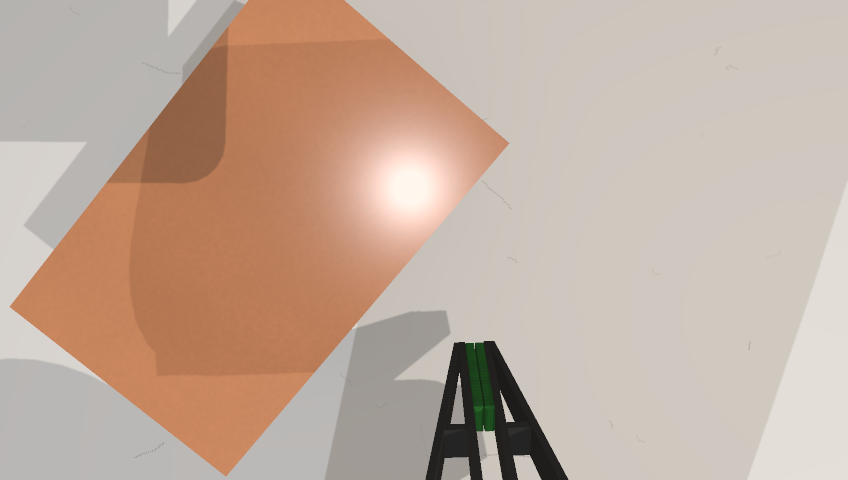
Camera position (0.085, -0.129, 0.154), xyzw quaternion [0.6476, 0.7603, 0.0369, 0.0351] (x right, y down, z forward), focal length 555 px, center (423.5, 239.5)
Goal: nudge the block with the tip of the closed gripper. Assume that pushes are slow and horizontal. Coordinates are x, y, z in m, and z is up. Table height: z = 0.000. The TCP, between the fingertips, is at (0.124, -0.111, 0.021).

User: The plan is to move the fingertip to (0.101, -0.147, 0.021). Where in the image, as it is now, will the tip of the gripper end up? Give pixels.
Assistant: (343, 240)

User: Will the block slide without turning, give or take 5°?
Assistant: Yes

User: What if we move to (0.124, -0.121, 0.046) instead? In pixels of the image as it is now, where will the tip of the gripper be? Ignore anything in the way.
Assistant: (433, 383)

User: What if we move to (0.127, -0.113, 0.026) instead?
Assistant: (466, 371)

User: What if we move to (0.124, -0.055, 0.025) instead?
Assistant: (704, 395)
